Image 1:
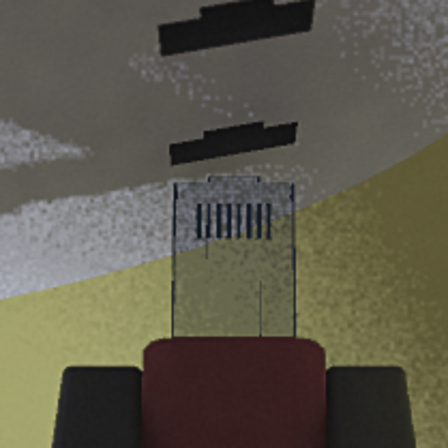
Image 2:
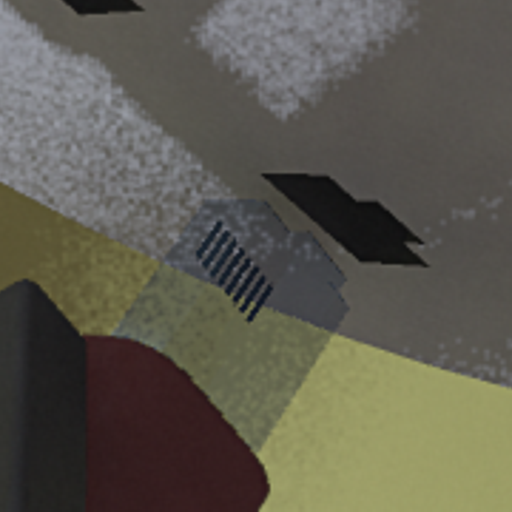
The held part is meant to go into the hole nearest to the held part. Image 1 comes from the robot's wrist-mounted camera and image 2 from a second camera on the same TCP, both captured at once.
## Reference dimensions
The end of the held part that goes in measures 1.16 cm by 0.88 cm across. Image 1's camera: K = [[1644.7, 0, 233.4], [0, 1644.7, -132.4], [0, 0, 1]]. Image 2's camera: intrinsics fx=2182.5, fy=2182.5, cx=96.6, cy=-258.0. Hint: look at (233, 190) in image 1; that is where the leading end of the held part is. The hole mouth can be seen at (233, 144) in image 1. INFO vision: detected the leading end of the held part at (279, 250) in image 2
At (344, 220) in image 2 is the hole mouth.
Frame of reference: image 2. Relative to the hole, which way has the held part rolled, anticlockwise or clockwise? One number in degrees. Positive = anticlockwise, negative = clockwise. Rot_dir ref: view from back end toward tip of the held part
0.5
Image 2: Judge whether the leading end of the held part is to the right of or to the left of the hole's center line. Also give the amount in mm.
3.5 mm left
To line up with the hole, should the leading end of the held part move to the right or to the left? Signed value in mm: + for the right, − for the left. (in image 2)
3.5
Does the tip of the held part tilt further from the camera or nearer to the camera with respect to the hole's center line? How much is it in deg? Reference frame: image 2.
6.6° further
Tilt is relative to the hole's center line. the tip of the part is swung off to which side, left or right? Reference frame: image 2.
right
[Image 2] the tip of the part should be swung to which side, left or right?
left
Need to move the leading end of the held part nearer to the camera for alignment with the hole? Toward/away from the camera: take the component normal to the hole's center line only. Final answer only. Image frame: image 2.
Yes
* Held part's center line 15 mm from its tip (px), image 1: (233, 347)
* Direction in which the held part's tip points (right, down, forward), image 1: [0.00, -0.90, 0.44]
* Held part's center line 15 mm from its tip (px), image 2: (172, 410)
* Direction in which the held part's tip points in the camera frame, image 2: [0.55, -0.63, 0.54]
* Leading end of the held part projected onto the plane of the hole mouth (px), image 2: (295, 214)
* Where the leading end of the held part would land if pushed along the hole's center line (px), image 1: (228, 159)
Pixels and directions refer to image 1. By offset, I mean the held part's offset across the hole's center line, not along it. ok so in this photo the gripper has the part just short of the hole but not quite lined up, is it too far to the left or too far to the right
too far to the left
